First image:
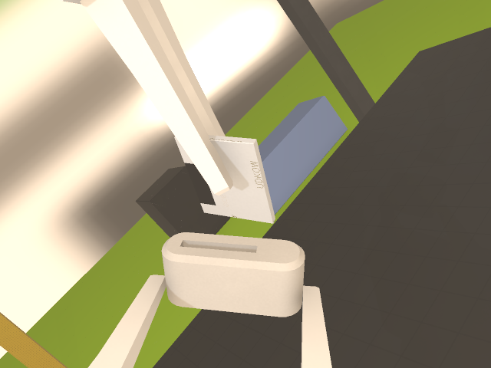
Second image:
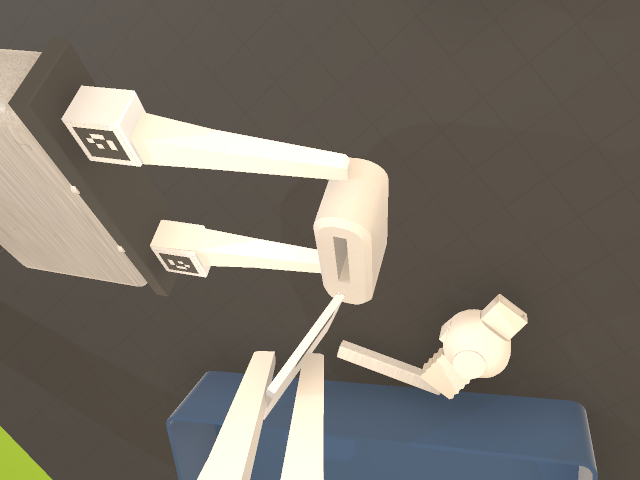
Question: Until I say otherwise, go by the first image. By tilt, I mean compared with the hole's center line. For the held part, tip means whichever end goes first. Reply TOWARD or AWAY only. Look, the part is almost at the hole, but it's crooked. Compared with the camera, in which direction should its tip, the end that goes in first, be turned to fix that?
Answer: TOWARD
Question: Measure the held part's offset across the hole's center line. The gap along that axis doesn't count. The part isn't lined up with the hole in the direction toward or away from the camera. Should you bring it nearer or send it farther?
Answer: Farther
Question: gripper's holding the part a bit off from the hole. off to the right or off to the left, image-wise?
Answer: to the right
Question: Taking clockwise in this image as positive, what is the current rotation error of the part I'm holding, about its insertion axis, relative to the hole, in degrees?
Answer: +14°
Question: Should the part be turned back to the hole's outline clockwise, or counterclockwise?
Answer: counterclockwise
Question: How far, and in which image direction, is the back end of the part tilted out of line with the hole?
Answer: 12° to the left
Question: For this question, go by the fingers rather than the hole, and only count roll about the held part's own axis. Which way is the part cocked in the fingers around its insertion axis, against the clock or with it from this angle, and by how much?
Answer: With the clock, 16°
